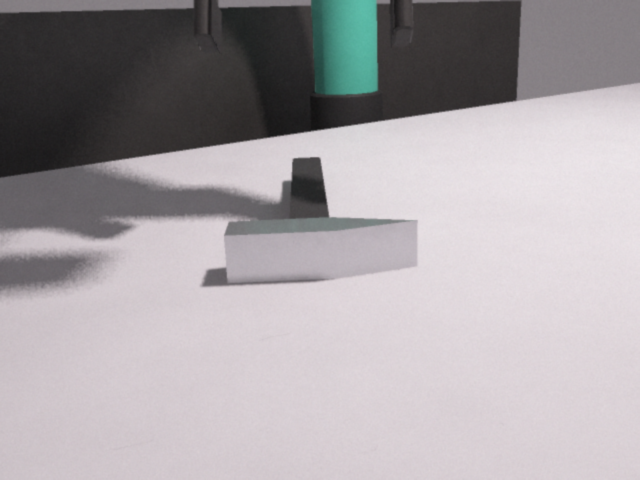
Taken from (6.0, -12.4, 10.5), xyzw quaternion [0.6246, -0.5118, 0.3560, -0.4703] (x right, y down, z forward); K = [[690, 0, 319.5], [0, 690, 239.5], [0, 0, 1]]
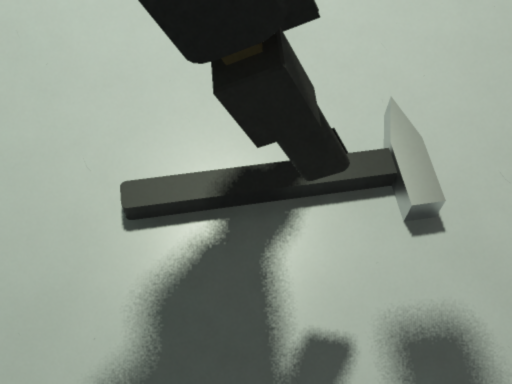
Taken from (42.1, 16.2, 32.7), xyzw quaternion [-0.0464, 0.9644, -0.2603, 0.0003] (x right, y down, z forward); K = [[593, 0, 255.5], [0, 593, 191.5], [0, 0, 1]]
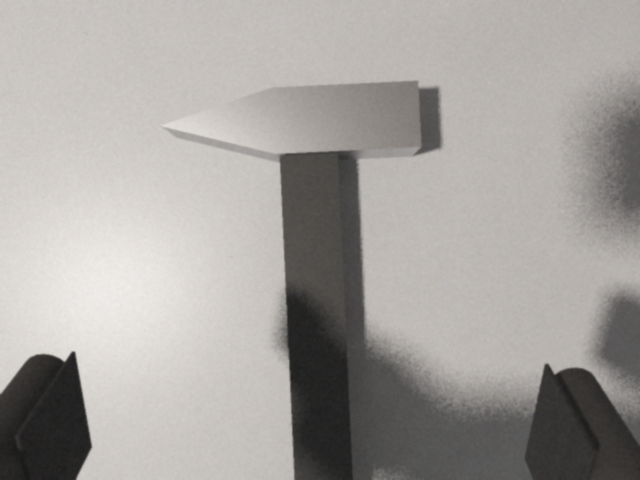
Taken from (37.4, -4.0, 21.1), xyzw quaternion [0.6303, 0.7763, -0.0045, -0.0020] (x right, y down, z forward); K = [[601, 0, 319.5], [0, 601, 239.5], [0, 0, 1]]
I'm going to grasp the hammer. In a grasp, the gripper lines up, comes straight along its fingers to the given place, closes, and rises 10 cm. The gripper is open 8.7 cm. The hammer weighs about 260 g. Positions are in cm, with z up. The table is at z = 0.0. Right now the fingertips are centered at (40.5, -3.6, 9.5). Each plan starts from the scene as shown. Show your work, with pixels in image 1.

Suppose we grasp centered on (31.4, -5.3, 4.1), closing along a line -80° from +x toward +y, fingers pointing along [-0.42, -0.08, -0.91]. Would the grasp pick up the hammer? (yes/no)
Open fingertips: (184, 194) and (405, 188)
Their height above the table: 4.1 cm
Way in: clear.
Between the pads: nothing. They close 4.9 cm to the side of it.
Answer: no

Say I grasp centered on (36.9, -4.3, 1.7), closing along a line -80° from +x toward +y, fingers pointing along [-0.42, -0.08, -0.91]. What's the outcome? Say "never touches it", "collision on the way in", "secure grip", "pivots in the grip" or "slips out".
Open fingertips: (216, 214) and (396, 210)
Their height above the table: 1.7 cm
Way in: clear.
The fingers overlap it by 0.4 cm from their tips.
Width at the pads: 1.9 cm
Once gripped, the pads press on it about 5° from head-on.
Weight: about 260 g
Center of mass: (305, 241)
The pads can hold that.
Answer: secure grip

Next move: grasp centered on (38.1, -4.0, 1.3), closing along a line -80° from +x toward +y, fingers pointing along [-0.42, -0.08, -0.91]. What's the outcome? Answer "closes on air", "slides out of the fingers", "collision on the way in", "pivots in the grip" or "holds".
Open fingertips: (220, 216) and (394, 212)
Their height above the table: 1.3 cm
Way in: clear.
The fingers overlap it by 0.9 cm from their tips.
Width at the pads: 2.0 cm
Once gripped, the pads press on it head-on.
Weight: about 260 g
Center of mass: (305, 241)
The pads can hold that.
Answer: holds

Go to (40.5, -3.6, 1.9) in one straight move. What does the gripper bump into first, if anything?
Path of the gripper's tip: (303, 41) to (310, 190)
Height above the table: 9.5 cm to 1.9 cm
Nothing is in the way.
Answer: Nothing

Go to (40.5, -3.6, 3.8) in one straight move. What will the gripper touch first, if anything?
Path of the gripper's tip: (303, 41) to (308, 154)
Height above the table: 9.5 cm to 3.8 cm
Nothing is in the way.
Answer: Nothing

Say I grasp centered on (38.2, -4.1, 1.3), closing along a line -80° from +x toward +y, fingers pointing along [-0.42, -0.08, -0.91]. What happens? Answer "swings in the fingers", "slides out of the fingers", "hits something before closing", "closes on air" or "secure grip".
Open fingertips: (223, 215) and (396, 211)
Their height above the table: 1.3 cm
Way in: clear.
The fingers overlap it by 0.9 cm from their tips.
Width at the pads: 1.9 cm
Once gripped, the pads press on it head-on.
Weight: about 260 g
Center of mass: (305, 241)
The pads can hold that.
Answer: secure grip
